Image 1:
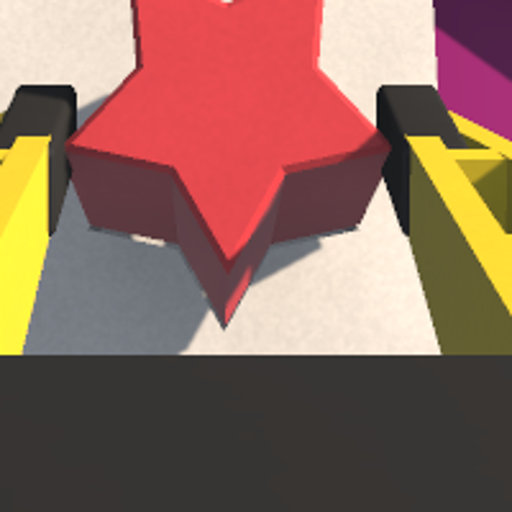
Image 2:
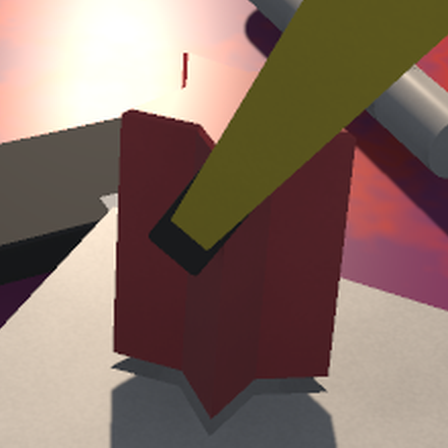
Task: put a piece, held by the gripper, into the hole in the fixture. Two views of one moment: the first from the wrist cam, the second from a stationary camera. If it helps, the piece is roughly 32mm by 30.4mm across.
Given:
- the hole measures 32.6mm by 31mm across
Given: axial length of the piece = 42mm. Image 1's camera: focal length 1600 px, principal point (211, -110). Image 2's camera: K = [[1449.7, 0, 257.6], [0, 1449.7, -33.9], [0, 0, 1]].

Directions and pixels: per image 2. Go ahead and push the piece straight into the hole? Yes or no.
Yes. It's lined up and straight, so slide it straight in.
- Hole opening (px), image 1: (223, 185)
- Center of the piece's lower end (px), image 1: (224, 182)
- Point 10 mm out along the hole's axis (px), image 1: (224, 168)
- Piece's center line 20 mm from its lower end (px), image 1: (225, 145)
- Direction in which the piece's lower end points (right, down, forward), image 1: [0.00, 0.37, 0.93]
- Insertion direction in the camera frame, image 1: [0.00, 0.37, 0.93]
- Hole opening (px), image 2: (222, 355)
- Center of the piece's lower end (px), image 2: (223, 344)
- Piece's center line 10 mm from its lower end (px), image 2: (227, 291)
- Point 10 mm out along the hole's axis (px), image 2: (226, 302)
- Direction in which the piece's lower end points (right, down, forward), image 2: [-0.07, 0.90, 0.42]
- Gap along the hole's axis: 2.1 mm
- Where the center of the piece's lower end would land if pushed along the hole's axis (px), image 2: (222, 355)
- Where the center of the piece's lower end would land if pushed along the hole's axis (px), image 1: (224, 185)
